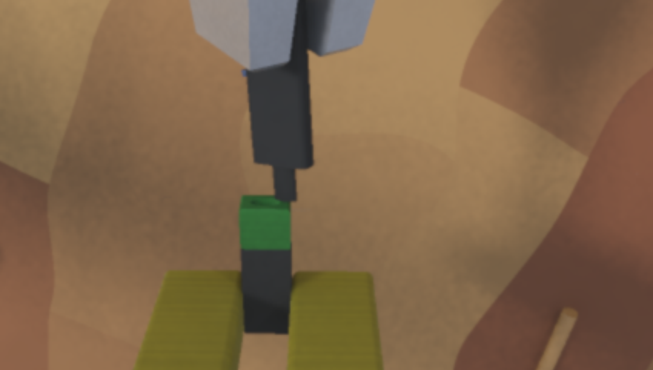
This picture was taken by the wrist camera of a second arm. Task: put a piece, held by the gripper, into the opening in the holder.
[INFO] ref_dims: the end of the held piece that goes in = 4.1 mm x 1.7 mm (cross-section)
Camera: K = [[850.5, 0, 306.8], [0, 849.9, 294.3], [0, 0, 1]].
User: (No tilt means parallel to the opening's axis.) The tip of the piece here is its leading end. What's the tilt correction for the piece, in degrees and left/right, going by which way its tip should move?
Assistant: 3° left

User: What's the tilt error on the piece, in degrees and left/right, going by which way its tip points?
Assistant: 3° right

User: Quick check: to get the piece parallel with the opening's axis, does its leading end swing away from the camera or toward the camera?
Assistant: Away

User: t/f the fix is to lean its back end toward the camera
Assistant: true

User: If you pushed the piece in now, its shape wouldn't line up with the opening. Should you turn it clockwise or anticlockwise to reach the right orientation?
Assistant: Turn it anticlockwise.

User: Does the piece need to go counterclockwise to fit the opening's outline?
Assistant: Yes

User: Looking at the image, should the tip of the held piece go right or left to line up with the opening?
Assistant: Left

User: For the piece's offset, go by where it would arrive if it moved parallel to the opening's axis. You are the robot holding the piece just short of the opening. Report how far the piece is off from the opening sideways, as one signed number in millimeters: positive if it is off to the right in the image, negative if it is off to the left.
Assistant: +3.3 mm

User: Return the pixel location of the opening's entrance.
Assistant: [265, 201]

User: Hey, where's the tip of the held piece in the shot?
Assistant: [285, 199]

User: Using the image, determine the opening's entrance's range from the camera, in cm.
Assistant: 13.4 cm

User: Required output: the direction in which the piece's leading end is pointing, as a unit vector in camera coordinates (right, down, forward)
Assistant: [0.05, 0.89, 0.45]

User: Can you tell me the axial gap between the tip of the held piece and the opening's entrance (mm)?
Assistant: 0.4 mm

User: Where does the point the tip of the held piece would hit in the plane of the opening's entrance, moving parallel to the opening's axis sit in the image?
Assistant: [286, 201]
